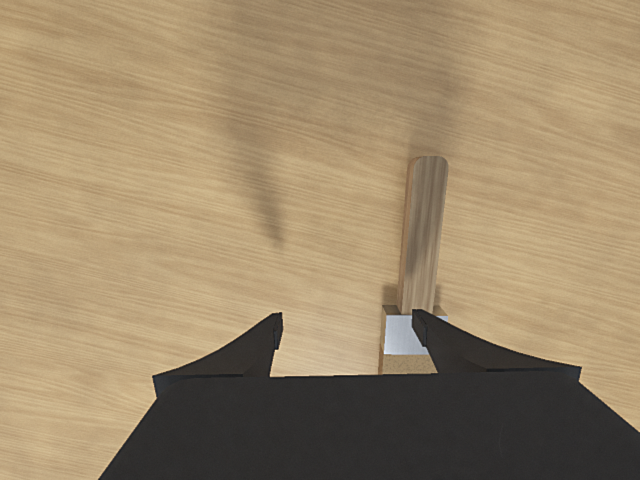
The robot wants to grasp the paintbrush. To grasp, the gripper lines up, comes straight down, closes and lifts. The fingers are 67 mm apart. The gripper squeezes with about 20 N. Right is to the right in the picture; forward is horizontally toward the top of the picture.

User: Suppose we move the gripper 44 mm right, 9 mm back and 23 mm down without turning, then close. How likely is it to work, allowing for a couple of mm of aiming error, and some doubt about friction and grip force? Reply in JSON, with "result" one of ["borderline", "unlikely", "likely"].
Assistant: {"result": "likely"}
